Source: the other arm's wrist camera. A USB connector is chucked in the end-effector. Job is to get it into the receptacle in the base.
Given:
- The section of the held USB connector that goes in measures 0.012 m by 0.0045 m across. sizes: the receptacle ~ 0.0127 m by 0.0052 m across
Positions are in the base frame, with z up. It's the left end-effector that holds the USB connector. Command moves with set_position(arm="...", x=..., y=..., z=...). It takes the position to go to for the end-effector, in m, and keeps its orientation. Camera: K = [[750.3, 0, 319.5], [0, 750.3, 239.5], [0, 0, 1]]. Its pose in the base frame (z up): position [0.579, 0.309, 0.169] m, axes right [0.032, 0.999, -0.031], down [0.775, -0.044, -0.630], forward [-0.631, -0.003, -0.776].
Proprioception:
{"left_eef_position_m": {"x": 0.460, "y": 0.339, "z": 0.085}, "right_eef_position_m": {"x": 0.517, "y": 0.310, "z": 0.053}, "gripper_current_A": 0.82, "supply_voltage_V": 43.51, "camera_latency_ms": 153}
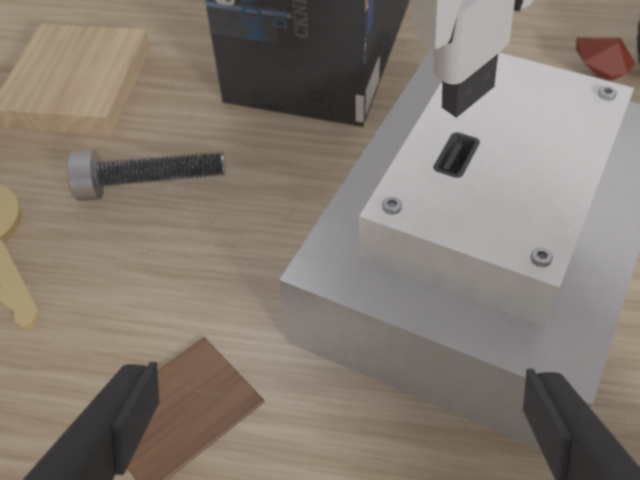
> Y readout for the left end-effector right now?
0.339 m

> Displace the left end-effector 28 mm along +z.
set_position(arm="left", x=0.460, y=0.339, z=0.113)

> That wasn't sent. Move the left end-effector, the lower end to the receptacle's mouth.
set_position(arm="left", x=0.456, y=0.340, z=0.064)
